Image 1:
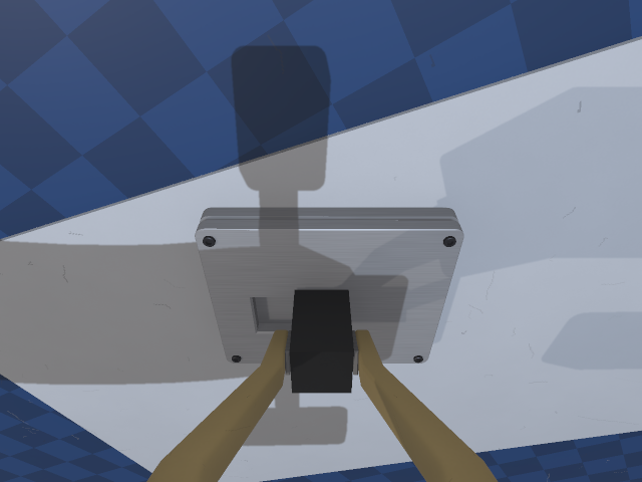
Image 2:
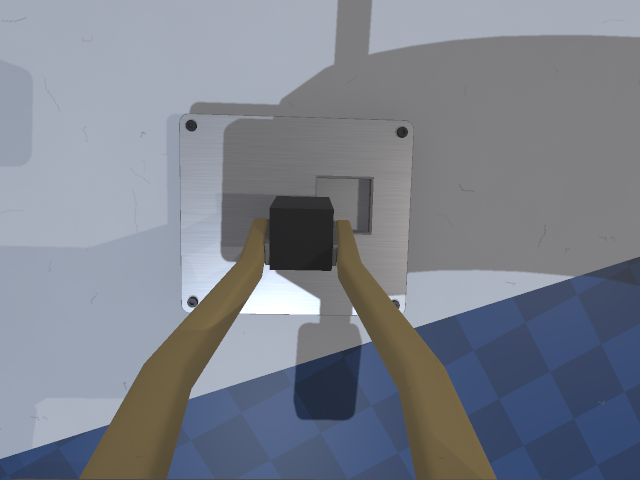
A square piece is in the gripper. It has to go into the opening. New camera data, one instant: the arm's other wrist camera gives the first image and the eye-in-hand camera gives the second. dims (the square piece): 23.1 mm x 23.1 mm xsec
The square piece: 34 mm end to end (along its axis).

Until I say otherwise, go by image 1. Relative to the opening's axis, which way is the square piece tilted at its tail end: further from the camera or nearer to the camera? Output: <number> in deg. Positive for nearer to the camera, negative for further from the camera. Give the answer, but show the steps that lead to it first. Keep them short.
If it were straight, the square piece would be seen about 50° from end-on
It's seen about 43° from end-on
Its tail end leans 50 - 43 = 7° nearer to the camera, so its leading end points further from the camera
Answer: +7
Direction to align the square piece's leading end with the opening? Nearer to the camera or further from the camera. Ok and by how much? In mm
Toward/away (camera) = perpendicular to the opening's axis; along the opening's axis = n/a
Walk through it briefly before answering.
Leading end at (321, 309), opening at (281, 316)
Gap along the axis ≈ 2.6 mm
Pushed straight in, it lands at (321, 305)
Its miss has a component of 13.0 px nearer to the camera
Scale that way ≈ 1.44 px/mm
Offset = 13.0 / 1.44 = 9.0 mm
Answer: 9.0 mm further
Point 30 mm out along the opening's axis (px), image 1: (275, 375)
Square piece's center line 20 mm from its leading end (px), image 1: (321, 343)
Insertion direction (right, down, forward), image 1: [0.00, -0.65, 0.76]
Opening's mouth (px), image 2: (343, 205)
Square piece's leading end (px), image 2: (302, 222)
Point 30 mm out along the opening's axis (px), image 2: (350, 207)
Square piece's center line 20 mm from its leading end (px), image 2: (301, 231)
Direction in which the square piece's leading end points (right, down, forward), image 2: [-0.03, -0.23, 0.97]
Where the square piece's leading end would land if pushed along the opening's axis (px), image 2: (302, 221)
